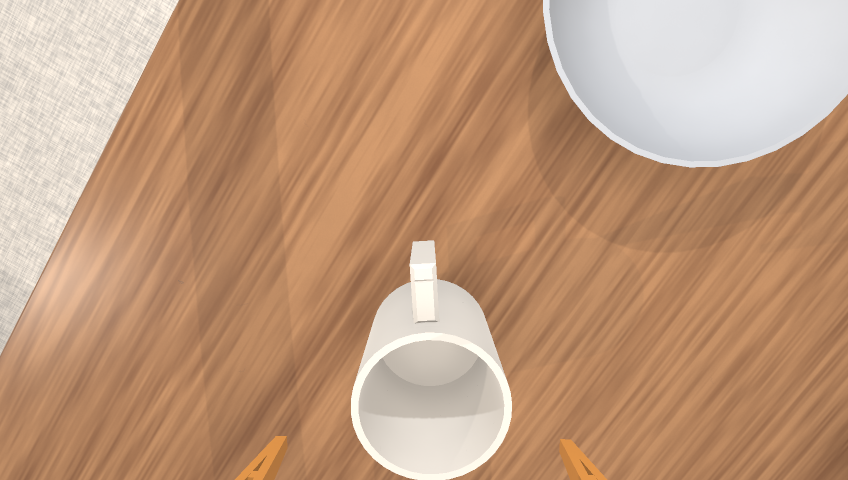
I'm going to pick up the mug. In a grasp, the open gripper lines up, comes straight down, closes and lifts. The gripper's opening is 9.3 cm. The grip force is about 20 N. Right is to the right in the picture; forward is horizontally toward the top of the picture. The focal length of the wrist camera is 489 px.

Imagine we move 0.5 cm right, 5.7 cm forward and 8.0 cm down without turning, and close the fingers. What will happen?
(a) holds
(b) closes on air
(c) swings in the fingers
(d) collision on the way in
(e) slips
b

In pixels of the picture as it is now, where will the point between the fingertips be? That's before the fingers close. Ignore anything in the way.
(434, 237)
